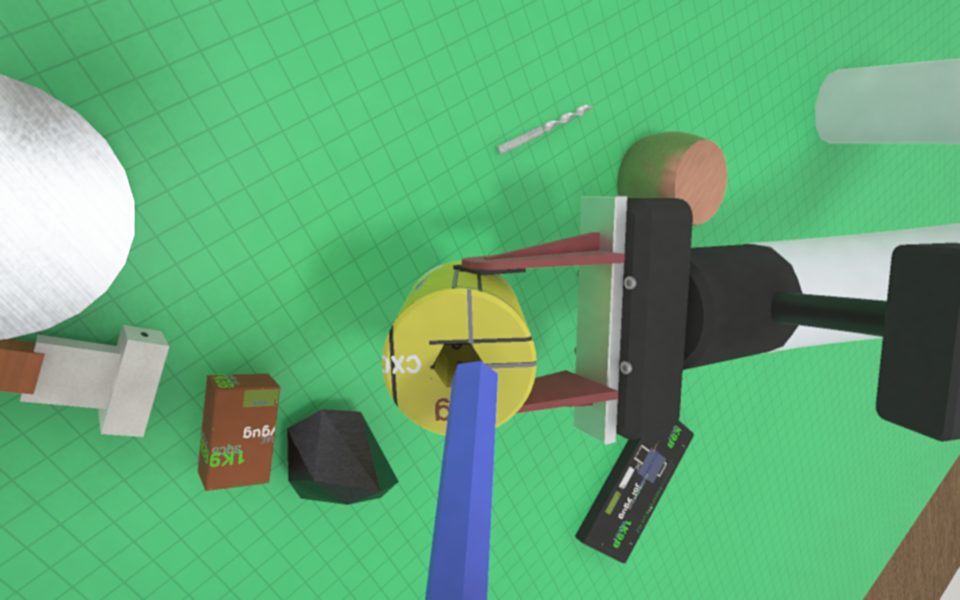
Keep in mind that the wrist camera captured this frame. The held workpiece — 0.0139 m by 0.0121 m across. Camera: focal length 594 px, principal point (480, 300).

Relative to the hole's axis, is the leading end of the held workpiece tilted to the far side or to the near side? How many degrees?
Near side, 29°
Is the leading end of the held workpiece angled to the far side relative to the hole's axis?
No
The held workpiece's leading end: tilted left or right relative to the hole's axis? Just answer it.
Right
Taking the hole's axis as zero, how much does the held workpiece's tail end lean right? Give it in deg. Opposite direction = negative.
-3
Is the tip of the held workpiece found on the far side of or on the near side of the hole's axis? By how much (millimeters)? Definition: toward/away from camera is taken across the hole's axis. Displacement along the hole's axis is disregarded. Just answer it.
Far side, 1 mm
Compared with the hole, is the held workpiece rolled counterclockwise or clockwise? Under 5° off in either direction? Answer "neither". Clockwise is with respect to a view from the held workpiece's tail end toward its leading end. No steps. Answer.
Counterclockwise
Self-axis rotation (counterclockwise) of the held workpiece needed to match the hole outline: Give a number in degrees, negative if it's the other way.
-13
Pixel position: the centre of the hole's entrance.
(458, 365)
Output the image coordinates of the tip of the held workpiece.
(475, 374)
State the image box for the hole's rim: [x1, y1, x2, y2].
[433, 342, 483, 387]
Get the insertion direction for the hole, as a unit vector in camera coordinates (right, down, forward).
[-0.01, -0.20, 0.98]
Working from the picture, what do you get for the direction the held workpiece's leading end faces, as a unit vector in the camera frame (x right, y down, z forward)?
[0.06, -0.65, 0.76]
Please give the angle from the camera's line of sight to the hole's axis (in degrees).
18°
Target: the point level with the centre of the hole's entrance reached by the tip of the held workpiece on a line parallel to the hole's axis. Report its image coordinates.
(475, 367)
